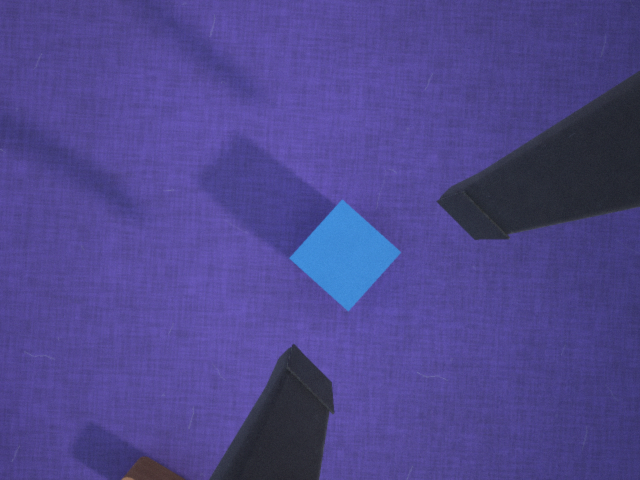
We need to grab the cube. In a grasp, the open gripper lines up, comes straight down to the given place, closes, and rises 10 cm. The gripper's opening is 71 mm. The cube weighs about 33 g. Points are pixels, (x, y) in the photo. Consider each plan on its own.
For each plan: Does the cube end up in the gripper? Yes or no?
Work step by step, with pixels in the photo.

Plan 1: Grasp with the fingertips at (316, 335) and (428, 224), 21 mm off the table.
Way in: clear.
The fingers overlap it by 12 mm from their tips.
Width at the pads: 33 mm
Once gripped, the pads press on it head-on.
Weight: about 33 g
Center of mass: (342, 254), 14 mm horizontally from the middle of where it's gripped
The pads can hold that.
Answer: Yes

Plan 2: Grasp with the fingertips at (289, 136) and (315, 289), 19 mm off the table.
Way in: a finger hits the cube at (337, 291).
Answer: No

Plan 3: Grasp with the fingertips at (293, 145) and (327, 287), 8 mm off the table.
Way in: a finger hits the cube at (350, 290).
Answer: No

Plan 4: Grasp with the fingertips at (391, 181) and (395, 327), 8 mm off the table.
Way in: clear.
The fingers overlap it by 25 mm from their tips.
They meet a corner or a slope.
That's too steep for friction to hold.
Answer: No

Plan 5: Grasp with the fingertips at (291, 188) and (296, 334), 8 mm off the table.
Way in: clear.
The fingers overlap it by 25 mm from their tips.
They meet a corner or a slope.
That's too steep for friction to hold.
Answer: No

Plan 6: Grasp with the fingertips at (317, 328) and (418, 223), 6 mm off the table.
Way in: clear.
The fingers overlap it by 27 mm from their tips.
Width at the pads: 33 mm
Once gripped, the pads press on it head-on.
Weight: about 33 g
Center of mass: (342, 254), 14 mm horizontally from the middle of where it's gripped
The pads can hold that.
Answer: Yes
